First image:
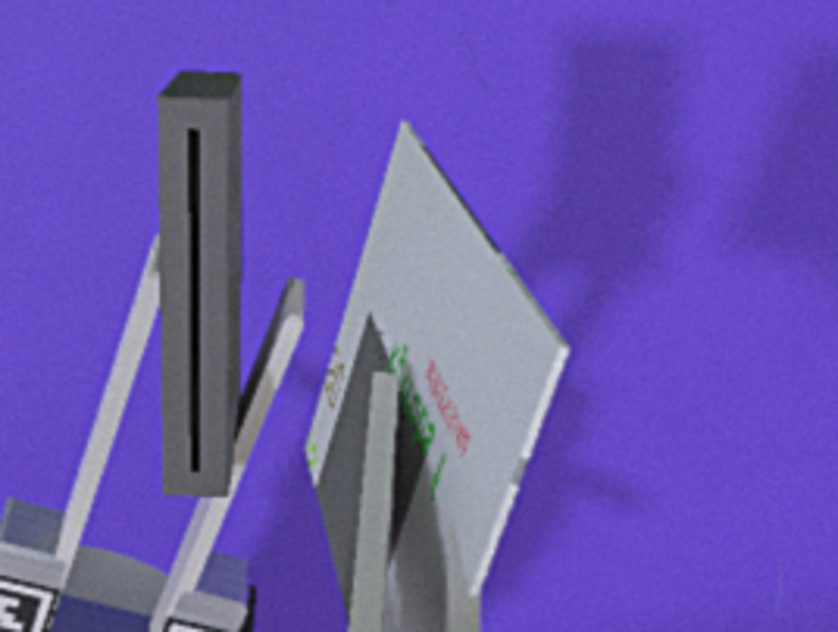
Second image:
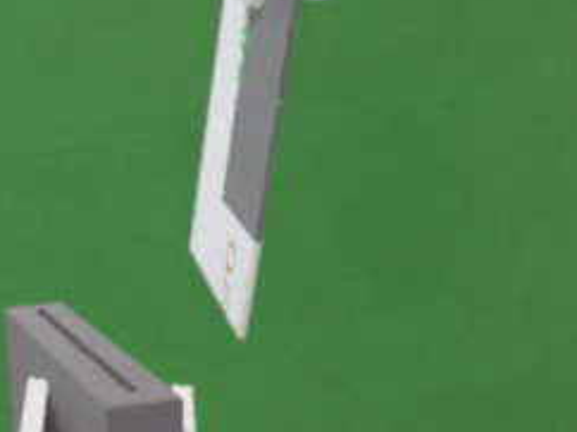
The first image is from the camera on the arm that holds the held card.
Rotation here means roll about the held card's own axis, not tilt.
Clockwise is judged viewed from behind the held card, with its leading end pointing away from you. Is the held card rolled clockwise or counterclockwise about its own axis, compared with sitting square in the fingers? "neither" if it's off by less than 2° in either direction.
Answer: Clockwise

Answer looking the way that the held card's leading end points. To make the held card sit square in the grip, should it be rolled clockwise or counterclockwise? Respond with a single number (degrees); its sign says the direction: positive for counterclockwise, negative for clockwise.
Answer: 14

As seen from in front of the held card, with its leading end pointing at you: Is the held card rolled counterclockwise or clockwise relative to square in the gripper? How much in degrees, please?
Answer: 14° counterclockwise

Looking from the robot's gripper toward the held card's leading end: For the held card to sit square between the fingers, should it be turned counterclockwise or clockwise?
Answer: Counterclockwise
